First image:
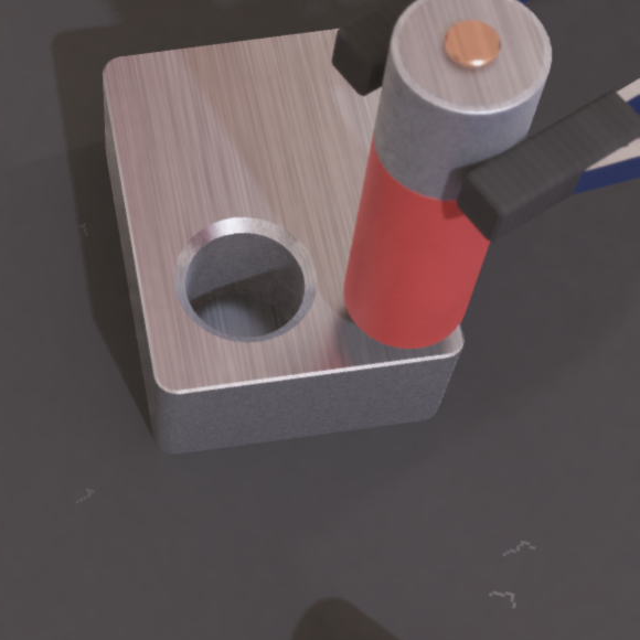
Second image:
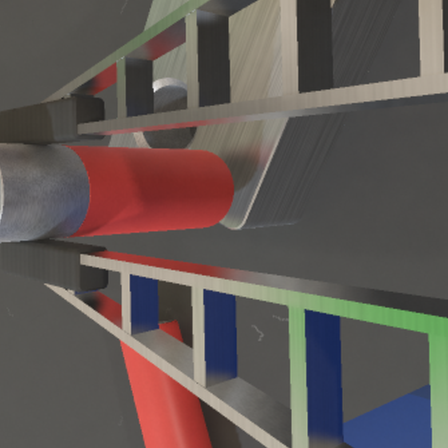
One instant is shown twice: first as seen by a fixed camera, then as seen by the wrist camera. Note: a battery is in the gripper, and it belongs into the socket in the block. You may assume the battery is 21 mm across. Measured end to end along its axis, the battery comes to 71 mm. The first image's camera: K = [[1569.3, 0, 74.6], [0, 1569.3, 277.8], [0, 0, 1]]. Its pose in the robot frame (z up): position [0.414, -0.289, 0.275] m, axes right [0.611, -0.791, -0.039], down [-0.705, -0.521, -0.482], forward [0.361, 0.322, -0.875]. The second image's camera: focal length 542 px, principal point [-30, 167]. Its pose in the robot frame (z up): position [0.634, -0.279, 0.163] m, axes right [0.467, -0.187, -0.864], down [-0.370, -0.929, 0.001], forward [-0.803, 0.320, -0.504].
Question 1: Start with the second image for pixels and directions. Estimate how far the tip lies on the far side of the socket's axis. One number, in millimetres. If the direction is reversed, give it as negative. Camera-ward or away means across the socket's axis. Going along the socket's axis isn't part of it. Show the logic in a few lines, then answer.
The second image: tip at [199, 188], socket at [163, 119]
The first image: tip at [404, 294], socket at [245, 278]
Let g be the gap along the axis, d the offset away from the second image's camera, and s the offset downward in the second image
s ≈ 19.6 mm
In the second image it looks -10.9 mm out along the axis: 0.65 g + 0.76 d - 0.07 s = -10.9
In the first image it looks 0.4 mm out along the axis: 0.48 g - 0.53 d - 0.7 s = 0.4
Solving: g = 8.0 mm, d = -19.4 mm
=> -19.4
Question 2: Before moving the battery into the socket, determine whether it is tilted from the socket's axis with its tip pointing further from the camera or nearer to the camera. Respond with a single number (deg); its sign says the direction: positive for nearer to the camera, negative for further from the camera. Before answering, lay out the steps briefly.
Tip at [199, 188]
50 mm back along its center line: [51, 191]
If it were straight, that would be at [54, 193]
The difference has a component of 2.5 px further from the camera
At about 2.85 px/mm, that's 2.5 / 2.85 = 0.9 mm
Its back end leans asin(0.9 / 50) = 1° that way, so its tip points nearer to the camera
=> 1
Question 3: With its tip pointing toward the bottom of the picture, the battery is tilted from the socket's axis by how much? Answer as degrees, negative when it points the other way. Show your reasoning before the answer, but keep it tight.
Tip at [199, 188]
50 mm back along its center line: [51, 191]
If it were straight, that would be at [54, 193]
The difference has a component of 1.5 px toward the top of the picture
At about 4.44 px/mm, that's 1.5 / 4.44 = 0.3 mm
Its back end leans asin(0.3 / 50) = 0° that way
=> 0
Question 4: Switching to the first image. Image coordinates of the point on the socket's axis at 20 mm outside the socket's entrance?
[252, 221]
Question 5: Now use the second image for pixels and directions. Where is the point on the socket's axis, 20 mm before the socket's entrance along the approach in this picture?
[116, 116]
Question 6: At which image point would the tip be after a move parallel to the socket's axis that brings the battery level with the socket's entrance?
[218, 188]
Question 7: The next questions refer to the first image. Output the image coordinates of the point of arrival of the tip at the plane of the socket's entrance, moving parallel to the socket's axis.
[398, 316]
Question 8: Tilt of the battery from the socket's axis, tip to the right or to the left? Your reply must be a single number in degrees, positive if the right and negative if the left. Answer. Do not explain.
1
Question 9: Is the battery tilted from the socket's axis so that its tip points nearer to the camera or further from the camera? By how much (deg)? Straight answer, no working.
0 degrees
